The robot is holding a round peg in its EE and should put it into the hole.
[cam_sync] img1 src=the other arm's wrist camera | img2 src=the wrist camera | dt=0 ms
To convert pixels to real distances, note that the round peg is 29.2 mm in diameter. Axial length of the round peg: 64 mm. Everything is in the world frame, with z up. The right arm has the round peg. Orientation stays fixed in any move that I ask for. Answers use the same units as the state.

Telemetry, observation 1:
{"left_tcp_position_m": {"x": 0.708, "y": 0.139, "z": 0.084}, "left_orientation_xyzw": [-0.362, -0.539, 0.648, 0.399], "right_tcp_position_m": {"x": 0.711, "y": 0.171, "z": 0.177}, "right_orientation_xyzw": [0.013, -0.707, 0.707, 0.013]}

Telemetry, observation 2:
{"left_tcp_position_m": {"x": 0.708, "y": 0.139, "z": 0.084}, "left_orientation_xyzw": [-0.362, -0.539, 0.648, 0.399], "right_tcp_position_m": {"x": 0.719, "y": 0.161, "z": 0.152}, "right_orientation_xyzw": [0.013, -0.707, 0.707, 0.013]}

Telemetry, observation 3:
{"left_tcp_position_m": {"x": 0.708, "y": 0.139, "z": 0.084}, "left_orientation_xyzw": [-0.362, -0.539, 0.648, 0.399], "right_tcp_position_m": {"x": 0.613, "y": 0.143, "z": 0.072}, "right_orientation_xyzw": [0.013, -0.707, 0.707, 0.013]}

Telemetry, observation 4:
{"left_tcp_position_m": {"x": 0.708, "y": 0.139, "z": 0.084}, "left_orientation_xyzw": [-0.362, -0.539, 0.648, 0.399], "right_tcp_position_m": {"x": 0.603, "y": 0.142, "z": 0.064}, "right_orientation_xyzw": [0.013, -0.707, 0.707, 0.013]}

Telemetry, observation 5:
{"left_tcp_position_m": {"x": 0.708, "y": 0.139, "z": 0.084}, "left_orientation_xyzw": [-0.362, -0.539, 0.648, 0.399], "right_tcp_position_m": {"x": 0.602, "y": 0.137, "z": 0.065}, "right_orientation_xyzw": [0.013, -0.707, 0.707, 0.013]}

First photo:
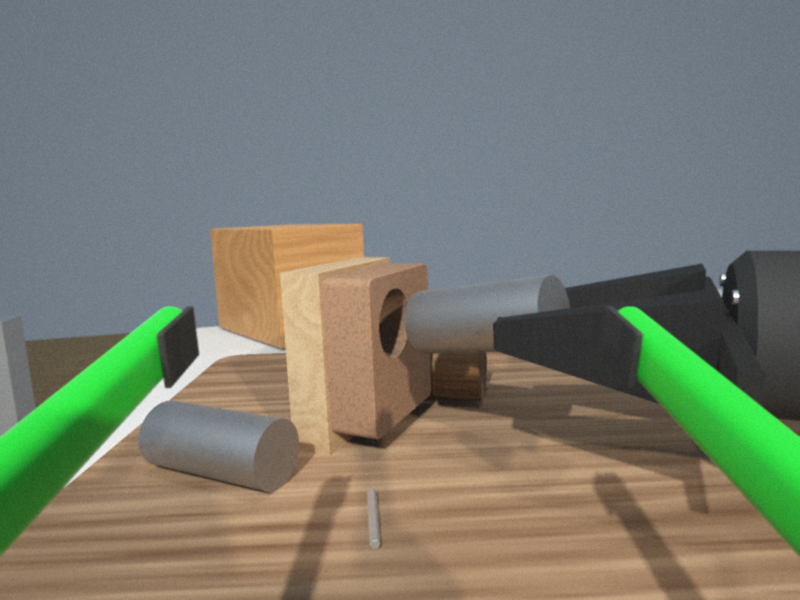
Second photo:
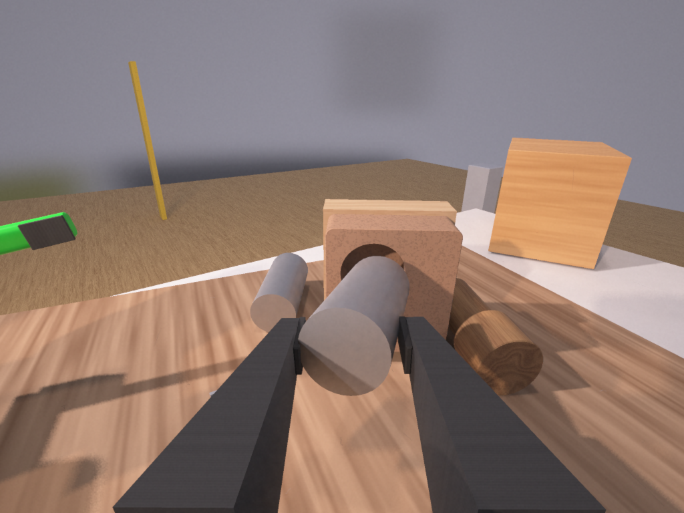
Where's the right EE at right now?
{"x": 0.602, "y": 0.137, "z": 0.065}

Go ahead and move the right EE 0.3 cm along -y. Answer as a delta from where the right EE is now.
{"x": 0.000, "y": -0.003, "z": 0.000}
